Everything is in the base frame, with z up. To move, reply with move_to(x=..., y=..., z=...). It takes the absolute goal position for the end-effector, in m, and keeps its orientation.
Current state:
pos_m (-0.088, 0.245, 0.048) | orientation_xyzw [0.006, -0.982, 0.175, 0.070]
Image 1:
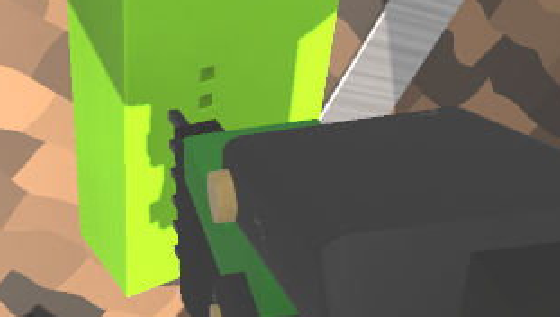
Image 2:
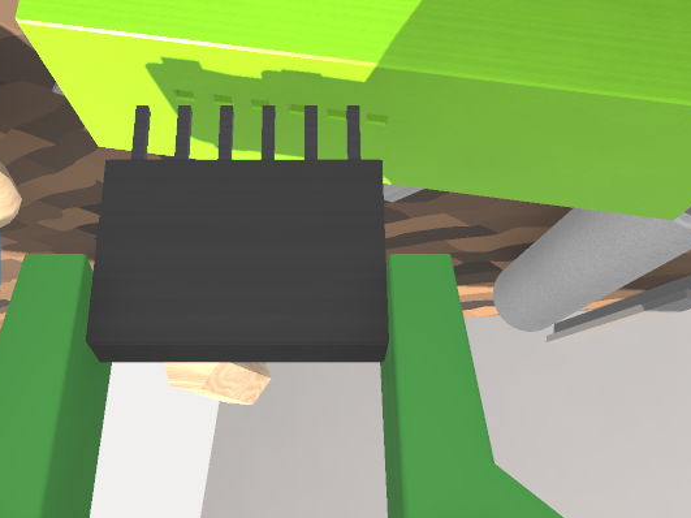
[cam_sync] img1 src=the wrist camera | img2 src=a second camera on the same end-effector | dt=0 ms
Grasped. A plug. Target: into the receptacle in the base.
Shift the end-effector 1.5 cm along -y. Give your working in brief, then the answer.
Now at (-0.088, 0.245, 0.048)
Move by (0.000, -0.015, 0.000)
x: -0.088 + 0.000 = -0.088
y: 0.245 - 0.015 = 0.230
z: 0.048 + 0.000 = 0.048
Answer: move_to(x=-0.088, y=0.230, z=0.048)
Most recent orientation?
[0.006, -0.982, 0.175, 0.070]
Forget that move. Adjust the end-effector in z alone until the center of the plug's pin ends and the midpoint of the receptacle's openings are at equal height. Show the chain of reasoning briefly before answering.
Now at (-0.088, 0.245, 0.048)
Move by (0.000, 0.000, -0.004)
x: -0.088 + 0.000 = -0.088
y: 0.245 + 0.000 = 0.245
z: 0.048 - 0.004 = 0.044
Answer: move_to(x=-0.088, y=0.245, z=0.044)
